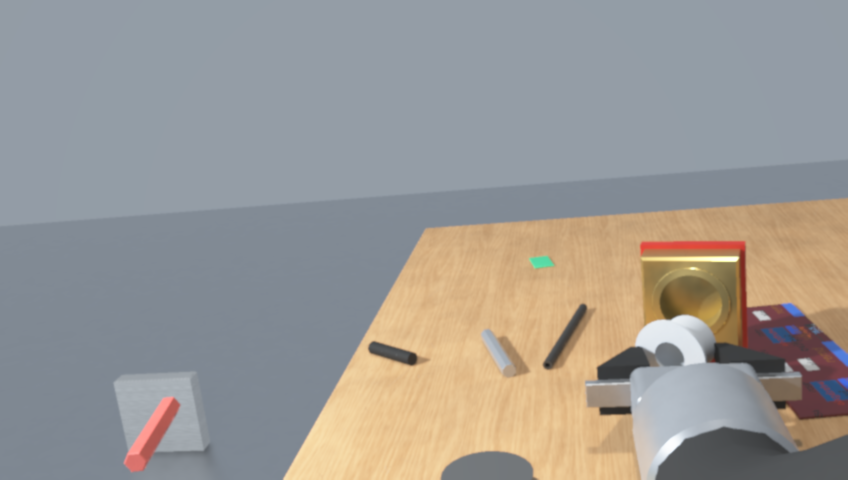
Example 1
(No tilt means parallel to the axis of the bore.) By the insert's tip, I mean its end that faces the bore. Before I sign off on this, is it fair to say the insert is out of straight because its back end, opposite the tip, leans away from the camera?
Yes
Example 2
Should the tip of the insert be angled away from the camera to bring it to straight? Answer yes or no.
yes
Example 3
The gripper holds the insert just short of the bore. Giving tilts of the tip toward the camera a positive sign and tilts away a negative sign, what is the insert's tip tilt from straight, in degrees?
+7°
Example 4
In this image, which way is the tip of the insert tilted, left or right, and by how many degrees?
Right, 20 degrees
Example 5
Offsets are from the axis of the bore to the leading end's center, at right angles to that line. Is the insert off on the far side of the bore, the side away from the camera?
Yes
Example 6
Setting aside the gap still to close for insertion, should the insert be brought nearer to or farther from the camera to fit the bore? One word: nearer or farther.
nearer
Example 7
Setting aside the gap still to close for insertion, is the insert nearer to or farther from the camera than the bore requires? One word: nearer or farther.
farther
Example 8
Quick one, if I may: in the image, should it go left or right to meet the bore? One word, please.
left
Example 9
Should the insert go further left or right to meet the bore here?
left
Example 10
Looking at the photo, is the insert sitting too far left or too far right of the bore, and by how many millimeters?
Too far right, 6.2 mm
